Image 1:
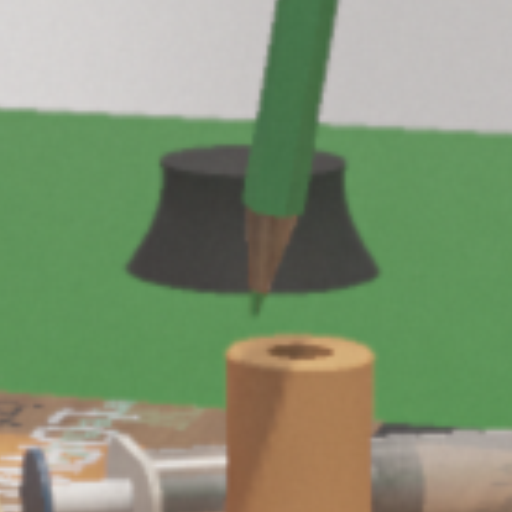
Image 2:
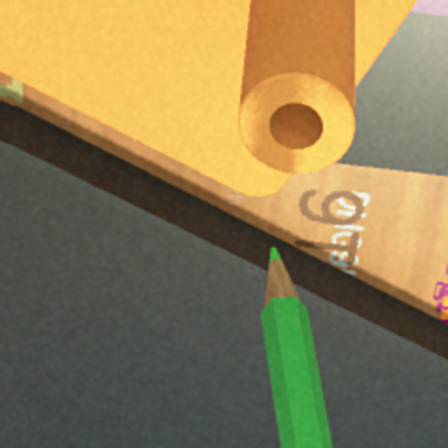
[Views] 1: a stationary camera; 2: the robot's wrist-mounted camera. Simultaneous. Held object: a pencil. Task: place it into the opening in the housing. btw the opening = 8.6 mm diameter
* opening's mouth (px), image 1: (299, 351)
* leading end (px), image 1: (254, 316)
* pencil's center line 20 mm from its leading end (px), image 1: (280, 159)
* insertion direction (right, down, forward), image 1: [0.00, 0.99, 0.12]
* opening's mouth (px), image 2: (296, 126)
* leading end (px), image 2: (273, 248)
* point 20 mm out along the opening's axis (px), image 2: (291, 205)
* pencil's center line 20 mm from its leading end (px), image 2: (288, 340)
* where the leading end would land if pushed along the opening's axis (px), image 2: (275, 217)
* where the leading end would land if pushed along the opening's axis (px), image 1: (253, 383)

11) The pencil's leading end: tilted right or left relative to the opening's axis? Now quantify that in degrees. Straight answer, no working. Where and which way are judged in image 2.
10° left

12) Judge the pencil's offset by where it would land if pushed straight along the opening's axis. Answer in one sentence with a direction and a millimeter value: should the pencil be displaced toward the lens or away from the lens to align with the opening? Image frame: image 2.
It should be displaced 18.0 mm toward the lens.

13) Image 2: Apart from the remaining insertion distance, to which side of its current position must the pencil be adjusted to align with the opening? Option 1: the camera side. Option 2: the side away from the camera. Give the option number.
1

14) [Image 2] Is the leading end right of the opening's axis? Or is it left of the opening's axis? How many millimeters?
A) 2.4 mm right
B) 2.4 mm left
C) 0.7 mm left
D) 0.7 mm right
B

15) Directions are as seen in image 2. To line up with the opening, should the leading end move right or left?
right

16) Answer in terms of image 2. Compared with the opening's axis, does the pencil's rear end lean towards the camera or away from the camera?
away

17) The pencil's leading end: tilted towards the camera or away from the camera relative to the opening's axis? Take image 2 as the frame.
towards
